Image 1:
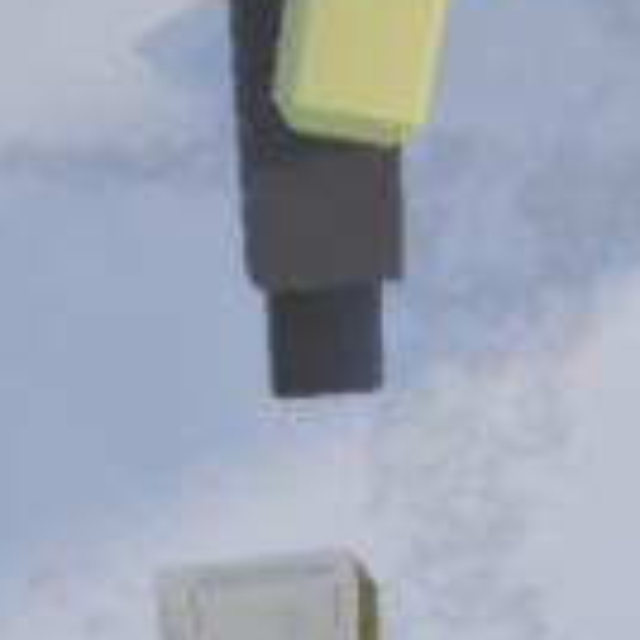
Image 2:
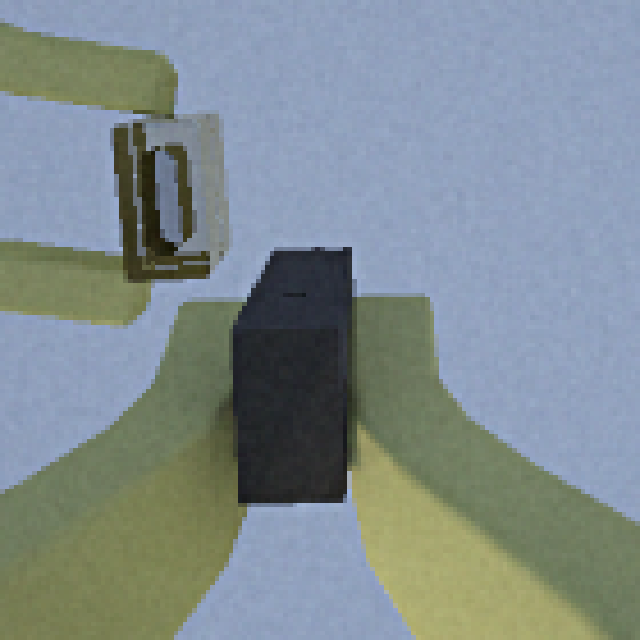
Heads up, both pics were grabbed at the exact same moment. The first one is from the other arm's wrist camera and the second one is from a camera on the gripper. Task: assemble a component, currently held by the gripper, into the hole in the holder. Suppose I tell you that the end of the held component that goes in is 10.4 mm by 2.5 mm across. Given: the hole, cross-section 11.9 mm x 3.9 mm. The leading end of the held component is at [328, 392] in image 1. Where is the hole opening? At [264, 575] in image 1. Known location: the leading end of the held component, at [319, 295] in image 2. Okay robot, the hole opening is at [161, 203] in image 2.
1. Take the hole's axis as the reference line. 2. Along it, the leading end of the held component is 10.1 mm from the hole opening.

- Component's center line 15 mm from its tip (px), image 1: [321, 223]
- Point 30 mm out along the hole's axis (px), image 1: [240, 200]
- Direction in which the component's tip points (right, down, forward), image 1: [0.03, 0.89, 0.45]
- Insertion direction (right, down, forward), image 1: [0.03, 0.89, 0.45]
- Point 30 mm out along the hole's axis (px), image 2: [109, 239]
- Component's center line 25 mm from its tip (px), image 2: [307, 344]
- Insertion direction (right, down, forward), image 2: [-0.05, -0.19, 0.98]
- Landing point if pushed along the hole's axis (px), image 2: [323, 279]
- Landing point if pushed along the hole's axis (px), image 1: [332, 497]
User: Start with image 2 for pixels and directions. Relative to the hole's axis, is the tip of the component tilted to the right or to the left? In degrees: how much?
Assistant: 0 deg
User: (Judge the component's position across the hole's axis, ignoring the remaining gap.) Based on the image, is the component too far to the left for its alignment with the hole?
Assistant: No
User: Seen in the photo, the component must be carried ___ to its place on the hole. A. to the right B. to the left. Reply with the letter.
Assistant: B
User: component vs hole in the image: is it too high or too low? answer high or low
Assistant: low
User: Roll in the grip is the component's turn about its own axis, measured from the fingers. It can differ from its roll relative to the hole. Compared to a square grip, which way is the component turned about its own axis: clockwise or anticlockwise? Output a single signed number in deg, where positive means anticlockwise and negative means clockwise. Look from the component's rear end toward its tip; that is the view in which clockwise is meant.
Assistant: 0
